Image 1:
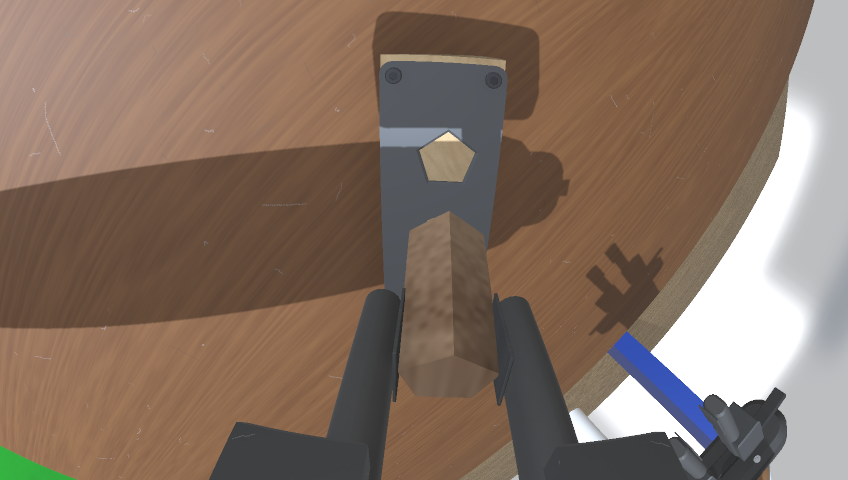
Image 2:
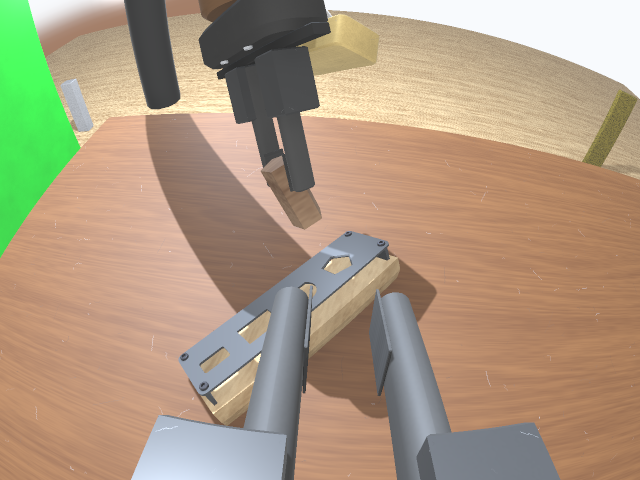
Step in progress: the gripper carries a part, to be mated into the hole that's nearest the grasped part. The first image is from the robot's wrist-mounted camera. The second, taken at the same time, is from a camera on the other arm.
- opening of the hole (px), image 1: (446, 160)
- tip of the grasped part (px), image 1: (445, 241)
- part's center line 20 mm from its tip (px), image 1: (446, 291)
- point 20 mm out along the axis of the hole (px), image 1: (448, 179)
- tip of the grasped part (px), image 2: (308, 218)
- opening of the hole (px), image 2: (337, 263)
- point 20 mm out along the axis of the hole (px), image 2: (330, 241)
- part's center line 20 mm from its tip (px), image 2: (295, 195)
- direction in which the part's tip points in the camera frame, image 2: [0.41, 0.72, 0.55]
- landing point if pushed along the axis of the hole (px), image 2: (327, 270)
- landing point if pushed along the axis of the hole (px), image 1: (443, 183)

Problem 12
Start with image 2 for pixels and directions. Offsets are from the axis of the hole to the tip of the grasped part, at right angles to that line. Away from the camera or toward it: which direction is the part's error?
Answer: Toward the camera.

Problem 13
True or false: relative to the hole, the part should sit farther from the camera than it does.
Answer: True

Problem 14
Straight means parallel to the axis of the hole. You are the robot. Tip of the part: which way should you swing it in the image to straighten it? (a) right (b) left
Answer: b

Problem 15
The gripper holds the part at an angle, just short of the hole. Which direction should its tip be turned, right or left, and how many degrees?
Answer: Left, 8 degrees

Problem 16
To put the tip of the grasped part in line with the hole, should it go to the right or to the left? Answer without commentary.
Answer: right

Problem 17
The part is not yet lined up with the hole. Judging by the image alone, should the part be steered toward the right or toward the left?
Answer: Toward the right

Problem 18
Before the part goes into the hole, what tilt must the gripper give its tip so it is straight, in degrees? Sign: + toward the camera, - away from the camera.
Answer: +5°

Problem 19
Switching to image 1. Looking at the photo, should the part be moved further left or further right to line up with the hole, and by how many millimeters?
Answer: Further right, 2.2 mm

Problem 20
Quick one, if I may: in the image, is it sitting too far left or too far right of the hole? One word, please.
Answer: left

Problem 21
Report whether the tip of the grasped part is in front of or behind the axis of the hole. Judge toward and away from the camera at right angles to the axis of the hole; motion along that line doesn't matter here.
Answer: behind

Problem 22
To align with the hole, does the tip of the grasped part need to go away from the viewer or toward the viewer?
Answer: toward
